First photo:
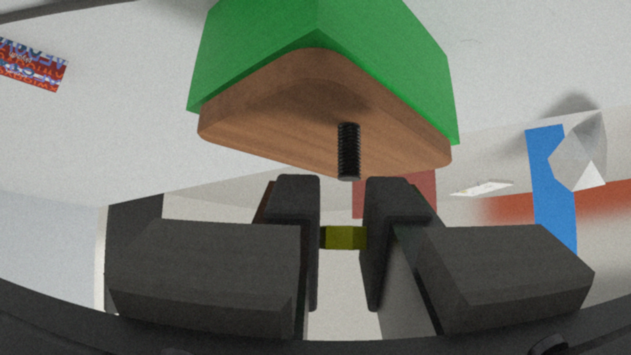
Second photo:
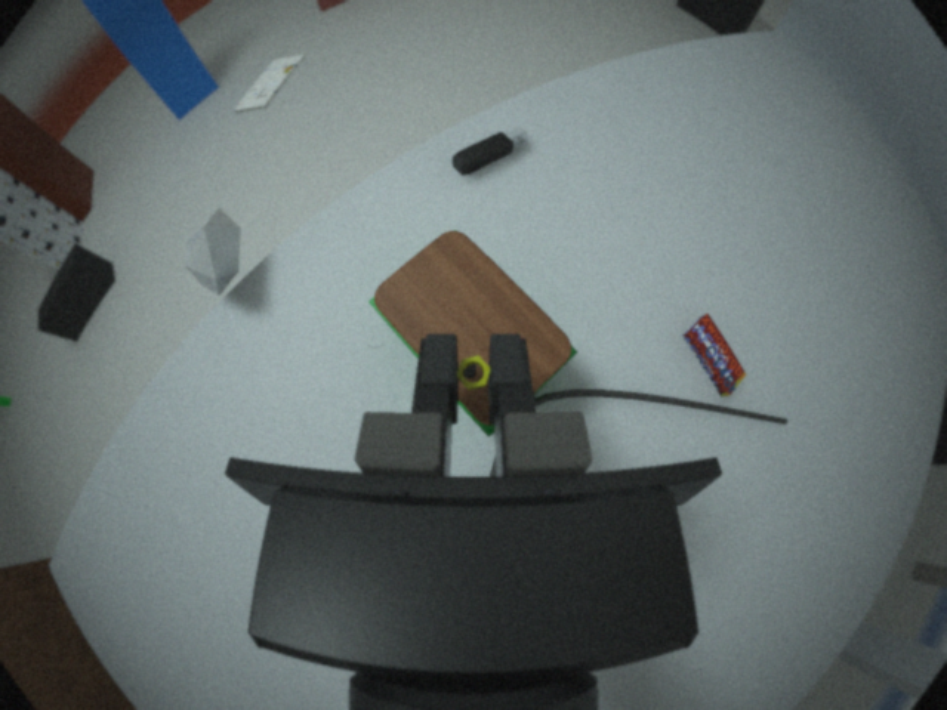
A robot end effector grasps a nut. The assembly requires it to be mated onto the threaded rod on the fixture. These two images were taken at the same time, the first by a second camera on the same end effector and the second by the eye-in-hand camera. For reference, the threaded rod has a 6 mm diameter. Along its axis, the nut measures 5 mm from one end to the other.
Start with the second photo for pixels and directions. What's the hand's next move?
Tilt the nut's back end 2.2° down in the image, pivoting on its leading end. Shift the nut 1.8 mm left and 4.1 mm up in the image. Then guide it straight on.
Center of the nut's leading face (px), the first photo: (342, 226)
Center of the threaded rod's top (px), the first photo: (349, 179)
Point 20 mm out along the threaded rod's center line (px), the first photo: (348, 263)
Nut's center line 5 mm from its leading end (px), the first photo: (342, 248)
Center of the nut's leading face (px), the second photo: (473, 374)
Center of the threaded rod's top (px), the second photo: (468, 367)
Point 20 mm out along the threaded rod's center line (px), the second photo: (467, 358)
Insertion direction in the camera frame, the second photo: [0.00, 0.17, 0.98]
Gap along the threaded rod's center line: 11.6 mm
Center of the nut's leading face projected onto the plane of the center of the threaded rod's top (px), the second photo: (473, 378)
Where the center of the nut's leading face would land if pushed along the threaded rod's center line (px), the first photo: (343, 175)
